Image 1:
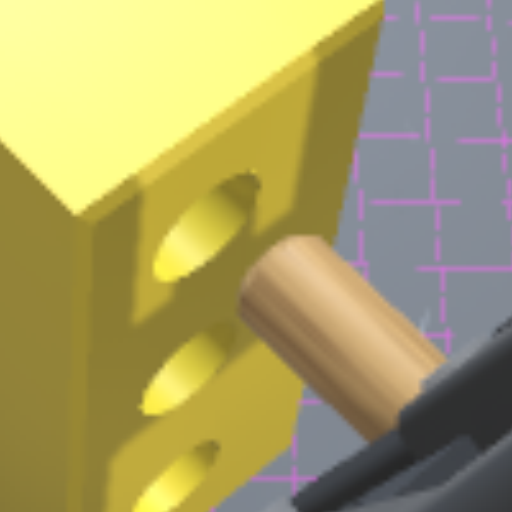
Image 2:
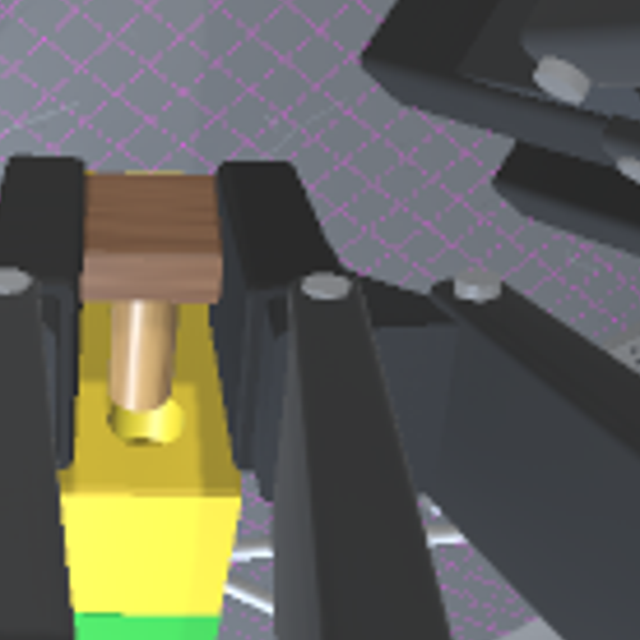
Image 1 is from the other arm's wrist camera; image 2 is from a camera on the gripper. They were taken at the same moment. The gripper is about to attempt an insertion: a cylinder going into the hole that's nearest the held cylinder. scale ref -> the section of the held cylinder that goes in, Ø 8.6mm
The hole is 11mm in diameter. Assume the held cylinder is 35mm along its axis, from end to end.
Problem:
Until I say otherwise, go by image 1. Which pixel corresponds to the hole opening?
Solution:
(207, 227)
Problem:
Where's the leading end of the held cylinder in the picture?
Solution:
(269, 267)
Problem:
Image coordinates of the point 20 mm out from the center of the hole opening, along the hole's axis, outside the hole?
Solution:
(390, 404)
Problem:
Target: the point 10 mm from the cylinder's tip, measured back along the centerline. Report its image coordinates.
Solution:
(361, 356)
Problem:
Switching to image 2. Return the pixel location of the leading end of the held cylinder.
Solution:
(139, 394)
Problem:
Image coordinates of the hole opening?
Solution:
(146, 419)
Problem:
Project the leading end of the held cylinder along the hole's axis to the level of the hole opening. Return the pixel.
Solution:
(137, 419)
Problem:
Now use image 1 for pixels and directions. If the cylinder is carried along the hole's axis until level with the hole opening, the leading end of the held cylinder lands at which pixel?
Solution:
(218, 218)
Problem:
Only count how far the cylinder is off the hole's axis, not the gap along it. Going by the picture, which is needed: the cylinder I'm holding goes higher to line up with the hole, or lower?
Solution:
lower
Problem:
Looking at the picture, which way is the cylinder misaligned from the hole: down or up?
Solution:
Up
